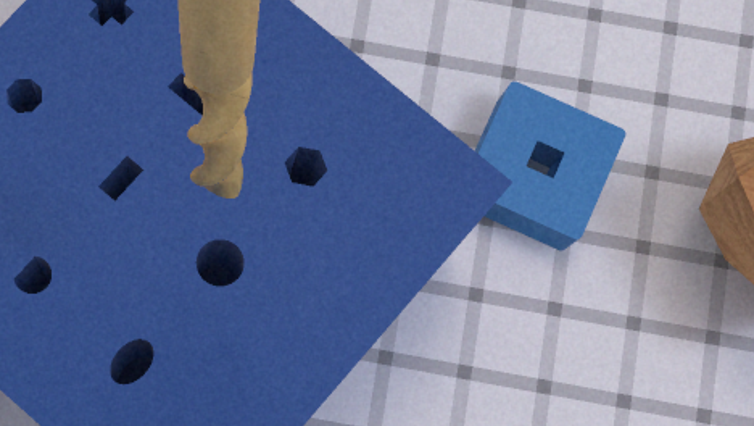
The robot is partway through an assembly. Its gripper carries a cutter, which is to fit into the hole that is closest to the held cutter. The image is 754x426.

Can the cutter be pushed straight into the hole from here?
No. Move the cutter 2 mm right and 4 mm down in the image. Then push it straight in.
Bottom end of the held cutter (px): (216, 182)
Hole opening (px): (220, 262)
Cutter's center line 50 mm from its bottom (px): (218, 56)
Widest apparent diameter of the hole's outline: 48 px
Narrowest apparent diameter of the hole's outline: 47 px
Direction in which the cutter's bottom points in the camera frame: [0.03, 0.13, 0.99]
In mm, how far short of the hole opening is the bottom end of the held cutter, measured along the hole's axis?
Can't tell exactly when looking along the axis: probably 33 to 55 mm. A side view would settle it.
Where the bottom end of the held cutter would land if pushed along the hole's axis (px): (210, 243)
